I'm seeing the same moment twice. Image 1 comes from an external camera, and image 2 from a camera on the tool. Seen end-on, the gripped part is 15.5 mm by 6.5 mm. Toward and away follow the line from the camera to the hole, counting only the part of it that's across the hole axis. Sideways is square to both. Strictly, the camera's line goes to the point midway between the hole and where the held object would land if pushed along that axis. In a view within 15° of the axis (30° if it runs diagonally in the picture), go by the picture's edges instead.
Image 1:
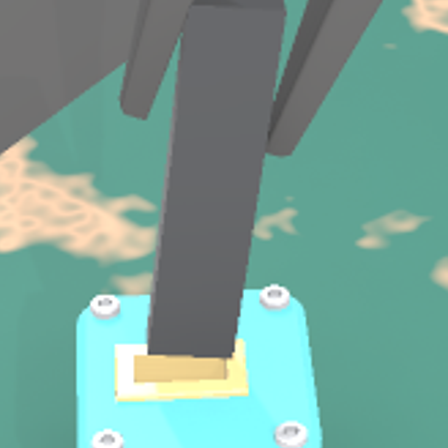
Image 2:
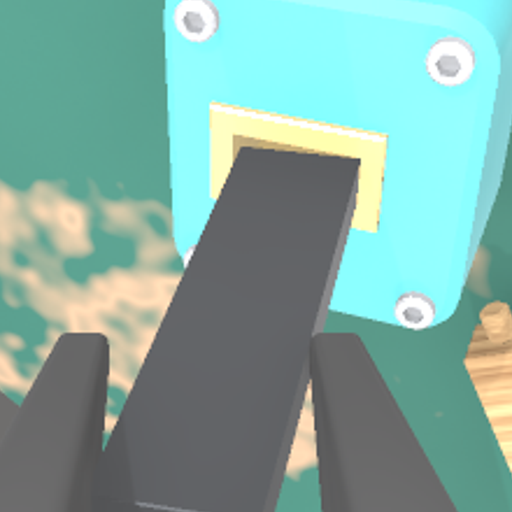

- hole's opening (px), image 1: [180, 367]
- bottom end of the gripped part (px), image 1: [189, 347]
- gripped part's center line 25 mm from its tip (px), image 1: [205, 226]
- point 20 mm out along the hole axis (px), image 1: [177, 279]
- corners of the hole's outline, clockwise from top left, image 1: [133, 355], [225, 350], [228, 378], [134, 383]
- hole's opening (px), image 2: [293, 171]
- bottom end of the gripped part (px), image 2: [299, 174]
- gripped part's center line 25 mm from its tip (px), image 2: [262, 278]
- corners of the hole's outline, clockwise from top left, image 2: [233, 133], [357, 157], [352, 208], [233, 183]
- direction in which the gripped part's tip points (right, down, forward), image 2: [0.23, -0.61, 0.76]
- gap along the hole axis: 3.0 mm
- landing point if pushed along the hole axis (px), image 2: [306, 162]
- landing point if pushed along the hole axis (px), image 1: [189, 360]
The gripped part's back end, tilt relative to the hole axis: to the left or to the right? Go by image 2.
right
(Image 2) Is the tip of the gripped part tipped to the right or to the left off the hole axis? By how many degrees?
5 deg left
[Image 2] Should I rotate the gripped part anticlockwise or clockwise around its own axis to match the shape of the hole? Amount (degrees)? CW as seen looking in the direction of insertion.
1 deg clockwise
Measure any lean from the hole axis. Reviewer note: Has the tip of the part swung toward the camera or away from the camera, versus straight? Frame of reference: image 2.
The tip has swung 8° away from the camera.
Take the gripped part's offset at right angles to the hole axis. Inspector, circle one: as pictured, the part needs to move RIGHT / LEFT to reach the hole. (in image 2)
Left
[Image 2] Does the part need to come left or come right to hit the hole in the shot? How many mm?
Left, 0.9 mm
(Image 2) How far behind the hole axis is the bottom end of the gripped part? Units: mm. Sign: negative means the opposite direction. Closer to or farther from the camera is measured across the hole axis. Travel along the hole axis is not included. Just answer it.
-2.3
